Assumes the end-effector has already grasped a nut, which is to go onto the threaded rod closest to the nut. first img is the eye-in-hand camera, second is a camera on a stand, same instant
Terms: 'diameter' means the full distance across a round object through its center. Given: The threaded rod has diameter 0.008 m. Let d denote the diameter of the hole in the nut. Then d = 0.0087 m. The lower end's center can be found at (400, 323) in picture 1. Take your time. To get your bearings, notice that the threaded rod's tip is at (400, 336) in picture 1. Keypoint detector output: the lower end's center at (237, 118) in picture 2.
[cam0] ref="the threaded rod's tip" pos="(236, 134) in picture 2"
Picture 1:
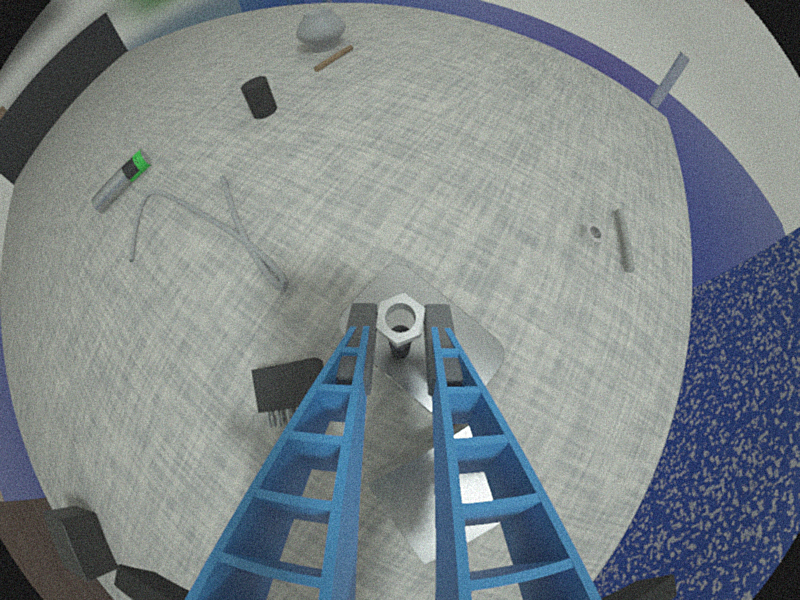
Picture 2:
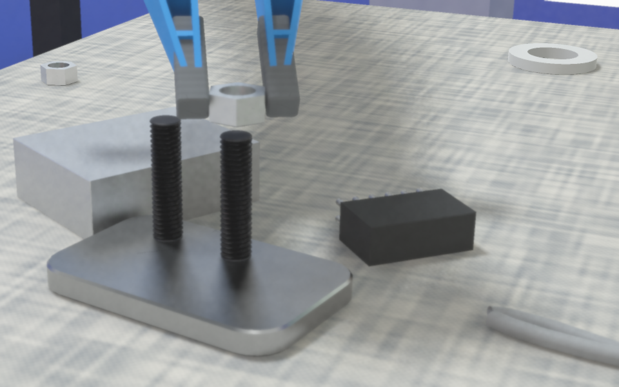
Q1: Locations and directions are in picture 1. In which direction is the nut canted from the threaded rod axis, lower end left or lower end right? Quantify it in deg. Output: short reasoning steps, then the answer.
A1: Lower end at (400, 323)
10 mm back along its center line: (400, 314)
If it were straight, that would be at (400, 314)
The difference has a component of 0.0 px right
At about 3.73 px/mm, that's 0.0 / 3.73 = 0.0 mm
Its top leans asin(0.0 / 10) = 0° that way
Answer: 0°

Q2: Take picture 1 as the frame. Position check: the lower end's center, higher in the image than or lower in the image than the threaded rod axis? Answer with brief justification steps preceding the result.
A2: Lower end at (400, 323), threaded rod at (400, 336)
Gap along the axis ≈ 5.1 mm
Pushed straight on, it lands at (400, 326)
Its miss has a component of 9.8 px up in the image
Scale that way ≈ 3.08 px/mm
Offset = 9.8 / 3.08 = 3.2 mm
Answer: higher

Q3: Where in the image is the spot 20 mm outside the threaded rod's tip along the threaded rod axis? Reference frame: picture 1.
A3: (400, 322)

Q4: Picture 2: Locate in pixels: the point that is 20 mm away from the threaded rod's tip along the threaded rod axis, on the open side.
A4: (236, 53)

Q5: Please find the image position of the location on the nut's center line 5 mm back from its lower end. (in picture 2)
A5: (237, 97)

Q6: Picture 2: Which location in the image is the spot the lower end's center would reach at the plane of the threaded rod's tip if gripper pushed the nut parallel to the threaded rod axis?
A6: (237, 138)
